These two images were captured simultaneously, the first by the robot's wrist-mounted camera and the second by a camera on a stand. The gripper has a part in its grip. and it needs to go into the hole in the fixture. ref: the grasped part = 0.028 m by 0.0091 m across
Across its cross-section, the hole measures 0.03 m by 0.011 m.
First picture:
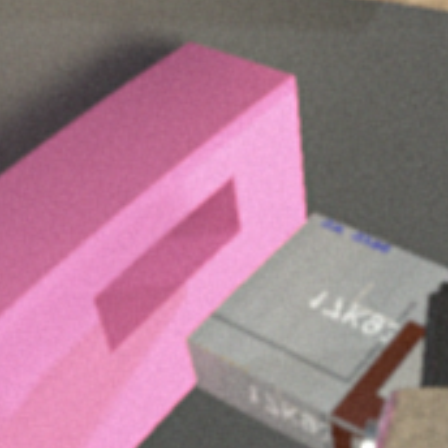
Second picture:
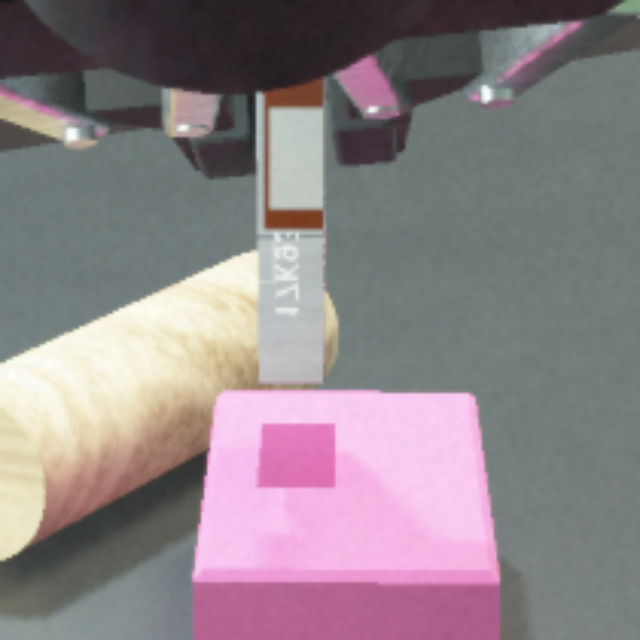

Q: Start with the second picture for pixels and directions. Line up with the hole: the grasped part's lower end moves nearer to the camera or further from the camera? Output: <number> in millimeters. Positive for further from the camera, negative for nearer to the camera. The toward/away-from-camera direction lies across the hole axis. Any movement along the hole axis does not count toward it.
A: 0

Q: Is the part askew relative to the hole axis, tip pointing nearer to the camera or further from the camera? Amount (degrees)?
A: 0 deg

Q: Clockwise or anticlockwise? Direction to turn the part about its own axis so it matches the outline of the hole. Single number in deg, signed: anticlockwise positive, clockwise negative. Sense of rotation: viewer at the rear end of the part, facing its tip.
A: 0

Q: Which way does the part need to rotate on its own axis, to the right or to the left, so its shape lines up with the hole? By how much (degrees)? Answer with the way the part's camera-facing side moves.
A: 0 deg
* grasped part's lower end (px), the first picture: (254, 294)
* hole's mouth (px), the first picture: (172, 261)
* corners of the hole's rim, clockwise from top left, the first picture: (92, 298), (233, 174), (241, 230), (111, 354)
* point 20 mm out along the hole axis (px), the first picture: (282, 314)
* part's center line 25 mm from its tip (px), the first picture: (411, 369)
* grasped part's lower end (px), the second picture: (292, 356)
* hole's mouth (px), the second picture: (297, 454)
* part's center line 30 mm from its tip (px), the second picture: (291, 154)
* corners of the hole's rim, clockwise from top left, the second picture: (261, 423), (335, 423), (335, 488), (256, 487)
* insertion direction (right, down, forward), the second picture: [0.03, 0.96, 0.27]
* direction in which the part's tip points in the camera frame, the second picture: [0.03, 0.96, 0.27]
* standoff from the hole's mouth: 15 mm
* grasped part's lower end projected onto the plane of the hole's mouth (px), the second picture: (293, 453)
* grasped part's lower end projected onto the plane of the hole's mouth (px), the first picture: (174, 256)

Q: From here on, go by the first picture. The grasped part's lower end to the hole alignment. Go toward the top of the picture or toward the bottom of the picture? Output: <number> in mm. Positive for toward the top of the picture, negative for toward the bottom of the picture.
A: -1

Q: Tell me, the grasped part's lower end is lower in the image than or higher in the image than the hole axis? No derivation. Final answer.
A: higher
